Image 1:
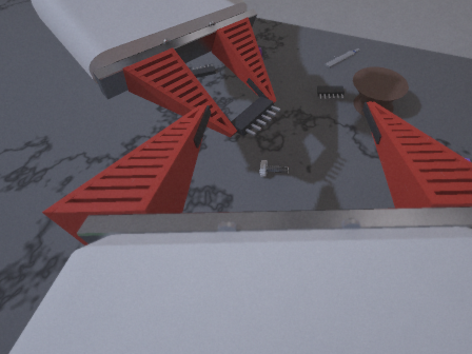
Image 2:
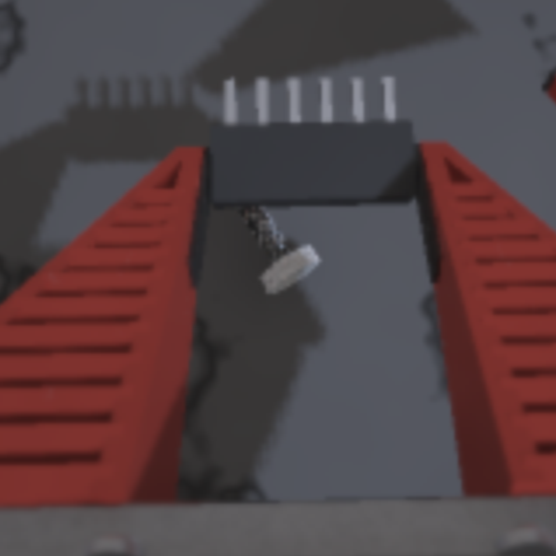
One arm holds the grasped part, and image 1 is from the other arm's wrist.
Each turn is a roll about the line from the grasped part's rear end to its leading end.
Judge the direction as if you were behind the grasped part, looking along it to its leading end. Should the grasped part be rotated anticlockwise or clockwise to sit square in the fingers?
anticlockwise

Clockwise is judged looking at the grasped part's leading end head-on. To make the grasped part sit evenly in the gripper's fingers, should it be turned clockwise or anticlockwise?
clockwise
